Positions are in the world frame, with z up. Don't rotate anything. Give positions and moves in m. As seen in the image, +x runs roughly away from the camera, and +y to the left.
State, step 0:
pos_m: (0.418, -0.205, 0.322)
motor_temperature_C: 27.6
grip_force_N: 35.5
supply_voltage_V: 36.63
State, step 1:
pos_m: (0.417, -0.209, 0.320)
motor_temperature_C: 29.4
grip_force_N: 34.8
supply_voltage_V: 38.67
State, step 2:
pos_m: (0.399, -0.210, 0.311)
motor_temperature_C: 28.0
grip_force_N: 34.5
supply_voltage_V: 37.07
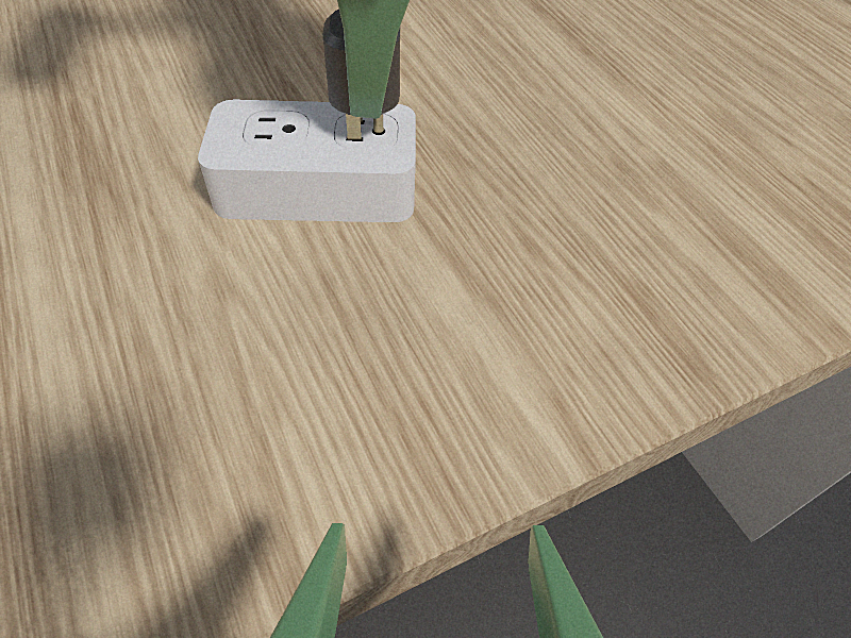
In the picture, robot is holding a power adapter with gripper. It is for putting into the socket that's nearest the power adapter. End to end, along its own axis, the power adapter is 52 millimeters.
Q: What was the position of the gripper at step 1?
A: (0.417, -0.209, 0.320)
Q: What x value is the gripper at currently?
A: 0.399
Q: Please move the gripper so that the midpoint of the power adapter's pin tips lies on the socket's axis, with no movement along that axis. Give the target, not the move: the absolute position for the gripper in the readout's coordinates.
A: (0.399, -0.210, 0.311)
